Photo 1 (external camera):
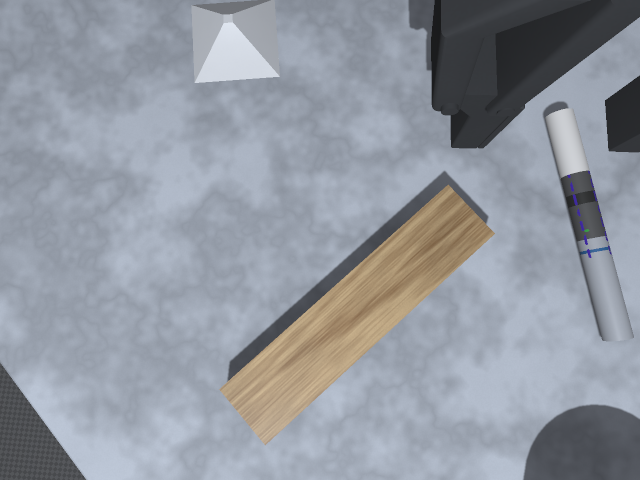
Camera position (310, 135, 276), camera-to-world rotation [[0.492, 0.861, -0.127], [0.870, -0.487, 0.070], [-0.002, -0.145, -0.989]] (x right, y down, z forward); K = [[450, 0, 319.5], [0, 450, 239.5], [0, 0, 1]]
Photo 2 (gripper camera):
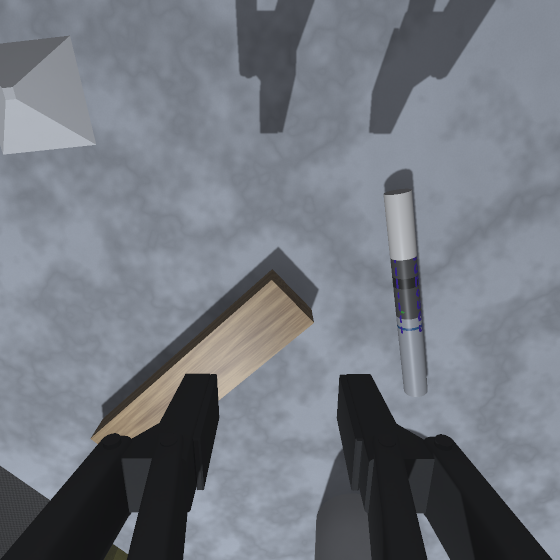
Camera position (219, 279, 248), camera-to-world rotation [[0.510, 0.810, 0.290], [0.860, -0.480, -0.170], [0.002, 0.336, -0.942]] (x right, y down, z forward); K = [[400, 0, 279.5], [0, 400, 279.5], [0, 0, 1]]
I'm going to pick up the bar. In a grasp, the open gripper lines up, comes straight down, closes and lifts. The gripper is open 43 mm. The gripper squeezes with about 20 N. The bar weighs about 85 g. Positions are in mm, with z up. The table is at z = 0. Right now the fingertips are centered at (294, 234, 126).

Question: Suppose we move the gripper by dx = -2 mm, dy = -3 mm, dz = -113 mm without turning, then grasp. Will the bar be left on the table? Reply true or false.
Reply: true

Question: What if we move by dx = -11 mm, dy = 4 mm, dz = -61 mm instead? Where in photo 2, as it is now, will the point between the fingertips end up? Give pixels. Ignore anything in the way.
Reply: (273, 301)

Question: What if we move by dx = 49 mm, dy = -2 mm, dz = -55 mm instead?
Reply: (323, 400)

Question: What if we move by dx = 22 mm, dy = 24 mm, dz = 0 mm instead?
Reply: (365, 412)

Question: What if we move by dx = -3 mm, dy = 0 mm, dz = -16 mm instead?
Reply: (274, 367)
